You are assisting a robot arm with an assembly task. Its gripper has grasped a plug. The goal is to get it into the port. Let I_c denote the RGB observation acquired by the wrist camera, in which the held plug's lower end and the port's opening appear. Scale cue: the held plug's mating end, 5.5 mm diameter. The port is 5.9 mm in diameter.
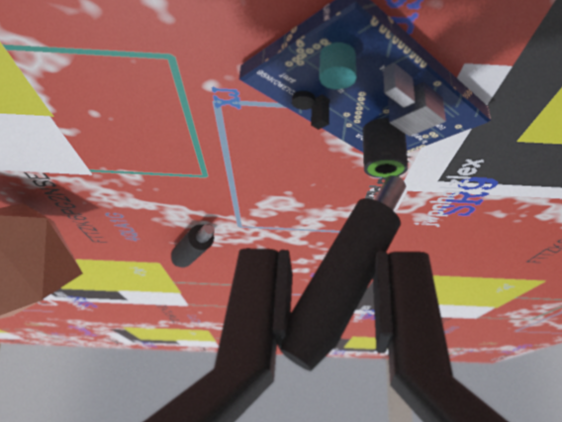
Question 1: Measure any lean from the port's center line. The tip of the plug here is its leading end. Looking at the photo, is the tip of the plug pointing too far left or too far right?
It's pointing too far right.
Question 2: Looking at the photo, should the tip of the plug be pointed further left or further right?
It should be pointed further left.
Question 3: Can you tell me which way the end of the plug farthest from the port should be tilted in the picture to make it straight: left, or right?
Right
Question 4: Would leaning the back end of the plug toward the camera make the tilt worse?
Yes
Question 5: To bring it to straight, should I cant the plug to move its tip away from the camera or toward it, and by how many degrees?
Tip toward the camera, 10.0°
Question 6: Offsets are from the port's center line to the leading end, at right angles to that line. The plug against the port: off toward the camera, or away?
toward the camera
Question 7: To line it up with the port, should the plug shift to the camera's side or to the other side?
the other side
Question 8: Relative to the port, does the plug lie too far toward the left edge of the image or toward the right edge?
It lies too far toward the right edge.
